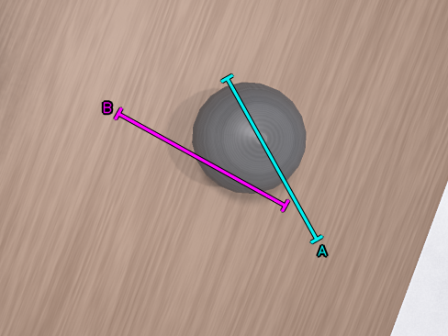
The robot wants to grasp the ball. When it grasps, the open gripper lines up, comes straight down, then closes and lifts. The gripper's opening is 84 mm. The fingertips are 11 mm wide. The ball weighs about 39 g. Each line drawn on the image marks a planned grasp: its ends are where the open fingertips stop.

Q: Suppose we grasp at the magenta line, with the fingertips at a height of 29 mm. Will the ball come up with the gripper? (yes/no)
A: no
